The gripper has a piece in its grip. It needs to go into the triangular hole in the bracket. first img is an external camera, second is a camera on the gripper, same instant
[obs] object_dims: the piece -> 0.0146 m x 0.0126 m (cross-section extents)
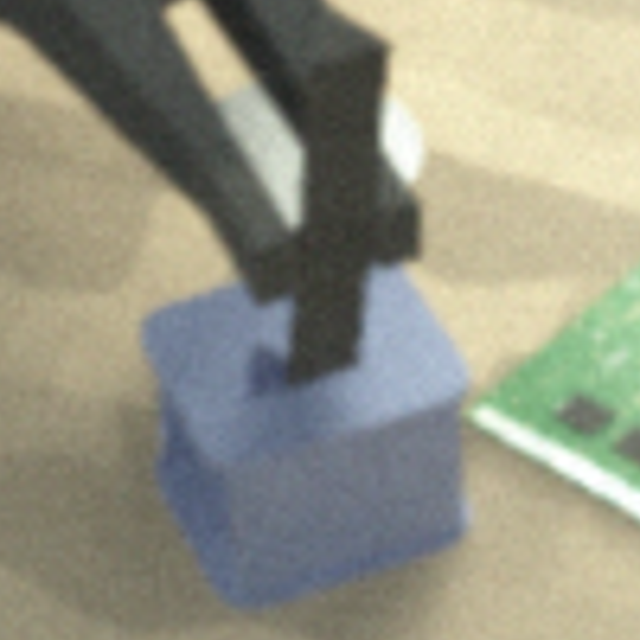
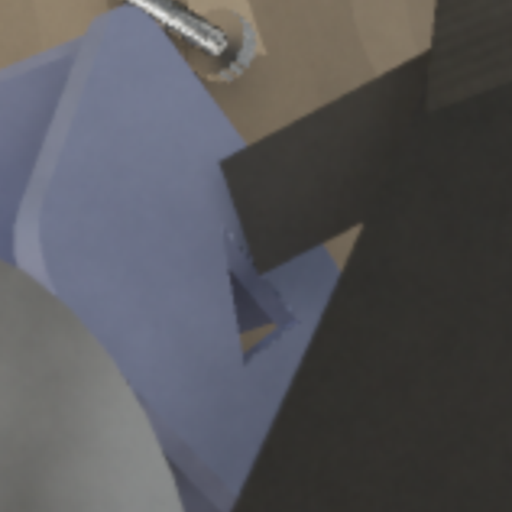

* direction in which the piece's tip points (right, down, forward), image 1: [0.03, 0.55, 0.84]
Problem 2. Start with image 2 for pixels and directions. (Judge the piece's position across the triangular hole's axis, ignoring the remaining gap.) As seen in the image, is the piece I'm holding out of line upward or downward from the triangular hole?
upward
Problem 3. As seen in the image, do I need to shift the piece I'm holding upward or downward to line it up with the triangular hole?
downward
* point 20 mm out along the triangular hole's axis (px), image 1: (268, 291)
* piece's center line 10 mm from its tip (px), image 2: (334, 189)
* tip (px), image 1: (314, 361)
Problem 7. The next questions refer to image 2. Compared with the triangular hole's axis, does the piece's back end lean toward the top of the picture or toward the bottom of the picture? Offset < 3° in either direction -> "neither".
up
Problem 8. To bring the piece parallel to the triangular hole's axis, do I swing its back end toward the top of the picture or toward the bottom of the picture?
down
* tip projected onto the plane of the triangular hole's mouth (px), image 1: (314, 375)
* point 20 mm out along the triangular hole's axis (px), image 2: (416, 246)
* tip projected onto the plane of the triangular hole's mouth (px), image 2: (229, 239)
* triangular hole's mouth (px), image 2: (256, 302)
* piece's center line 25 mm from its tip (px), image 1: (320, 277)
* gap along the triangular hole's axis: 3.5 mm
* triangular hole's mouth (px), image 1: (274, 372)
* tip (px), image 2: (255, 230)
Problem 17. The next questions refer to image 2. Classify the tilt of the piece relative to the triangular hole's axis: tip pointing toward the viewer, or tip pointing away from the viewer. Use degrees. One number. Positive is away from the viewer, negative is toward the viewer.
-9
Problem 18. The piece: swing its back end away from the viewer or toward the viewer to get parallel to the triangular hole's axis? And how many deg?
9° toward
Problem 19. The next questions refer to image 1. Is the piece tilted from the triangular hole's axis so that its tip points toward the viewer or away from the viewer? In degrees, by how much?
11° away
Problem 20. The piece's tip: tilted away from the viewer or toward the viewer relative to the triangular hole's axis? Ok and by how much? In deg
11° away
